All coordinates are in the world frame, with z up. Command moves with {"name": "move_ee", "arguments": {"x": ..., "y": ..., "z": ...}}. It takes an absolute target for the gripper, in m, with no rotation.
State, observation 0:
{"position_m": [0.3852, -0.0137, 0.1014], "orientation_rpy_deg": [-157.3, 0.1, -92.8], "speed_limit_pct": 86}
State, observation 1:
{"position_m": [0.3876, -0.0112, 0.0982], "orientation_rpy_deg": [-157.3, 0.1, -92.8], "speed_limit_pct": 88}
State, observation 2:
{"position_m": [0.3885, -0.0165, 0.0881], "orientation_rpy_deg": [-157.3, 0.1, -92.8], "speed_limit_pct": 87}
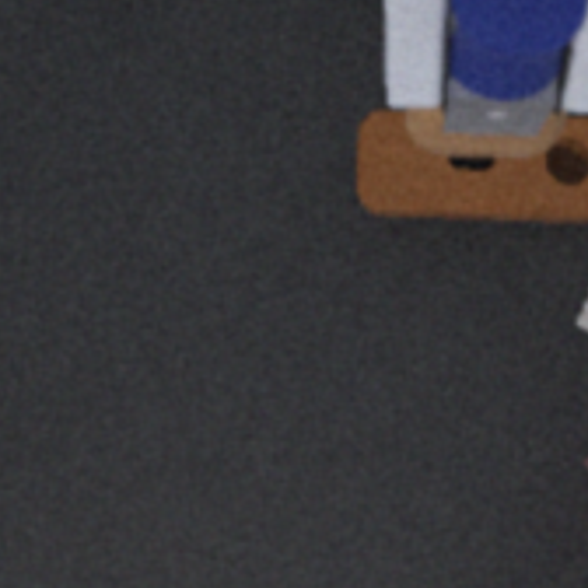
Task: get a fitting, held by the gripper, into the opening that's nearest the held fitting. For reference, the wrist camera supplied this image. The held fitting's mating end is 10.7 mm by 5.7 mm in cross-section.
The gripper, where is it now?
[0.3885, -0.0165, 0.0881]

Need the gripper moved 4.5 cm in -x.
{"name": "move_ee", "arguments": {"x": 0.3435, "y": -0.0165, "z": 0.0881}}

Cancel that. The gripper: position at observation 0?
[0.3852, -0.0137, 0.1014]
